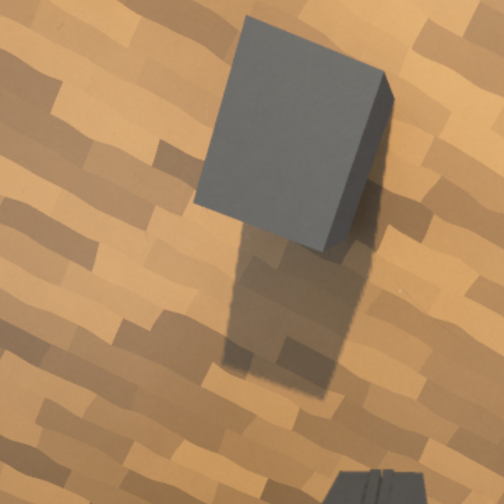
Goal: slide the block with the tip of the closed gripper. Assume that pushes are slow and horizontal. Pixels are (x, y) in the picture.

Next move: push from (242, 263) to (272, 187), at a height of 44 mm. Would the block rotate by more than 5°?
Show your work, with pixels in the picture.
In the picture, it goes mostly up.
The center of mass is at (304, 145). Projected to the push's height, it's at (295, 142).
The push's line passes through the center of mass.
Pushing up, through the center of mass, slides it with almost no turn.
Answer: No
